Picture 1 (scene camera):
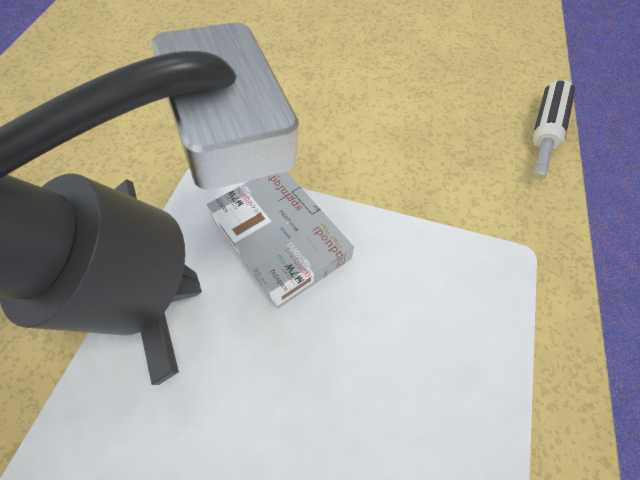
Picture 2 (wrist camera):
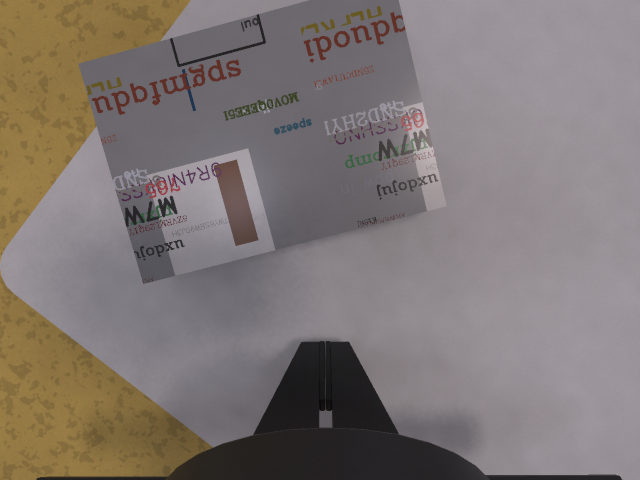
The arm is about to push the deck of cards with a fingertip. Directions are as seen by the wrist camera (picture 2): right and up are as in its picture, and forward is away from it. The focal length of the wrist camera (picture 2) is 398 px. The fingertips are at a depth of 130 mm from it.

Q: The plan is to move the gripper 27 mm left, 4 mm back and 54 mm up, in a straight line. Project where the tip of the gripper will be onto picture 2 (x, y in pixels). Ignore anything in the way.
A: [241, 178]

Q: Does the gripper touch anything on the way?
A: Yes

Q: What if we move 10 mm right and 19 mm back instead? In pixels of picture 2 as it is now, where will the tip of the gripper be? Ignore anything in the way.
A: [362, 364]

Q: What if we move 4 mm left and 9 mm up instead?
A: [313, 317]
